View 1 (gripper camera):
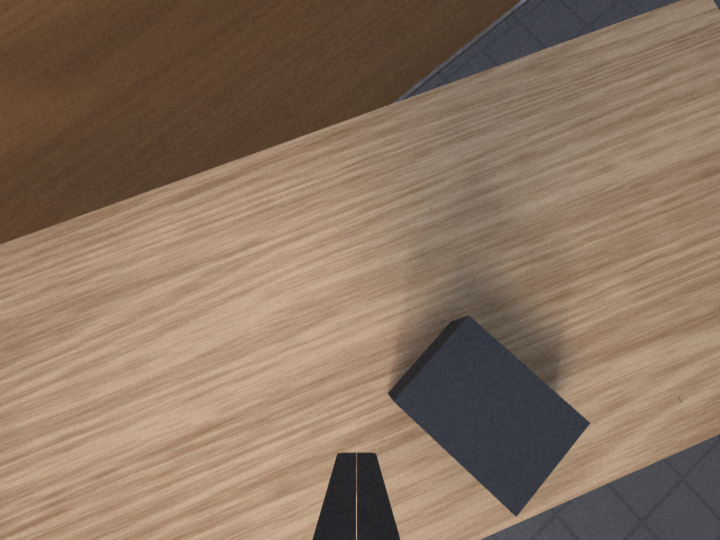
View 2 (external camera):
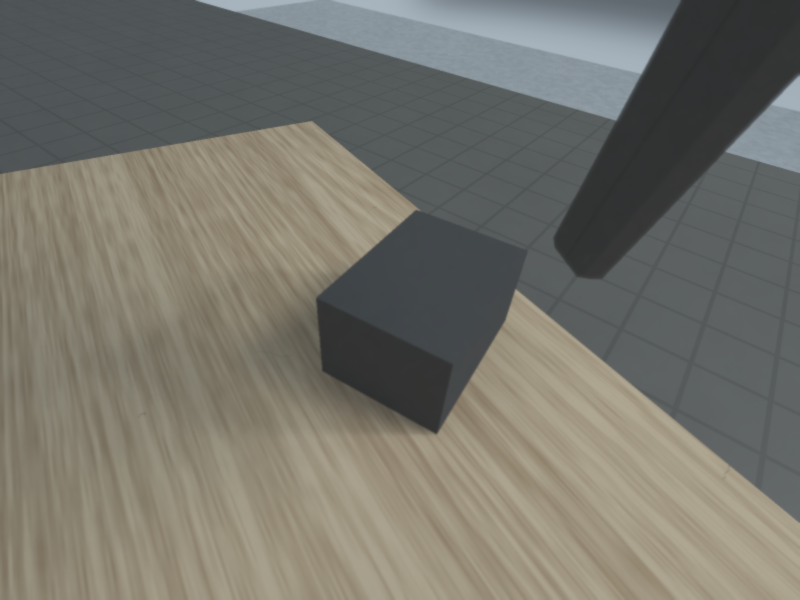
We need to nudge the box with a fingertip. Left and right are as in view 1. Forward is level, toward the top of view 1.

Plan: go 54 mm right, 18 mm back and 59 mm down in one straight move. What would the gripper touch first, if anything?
The box
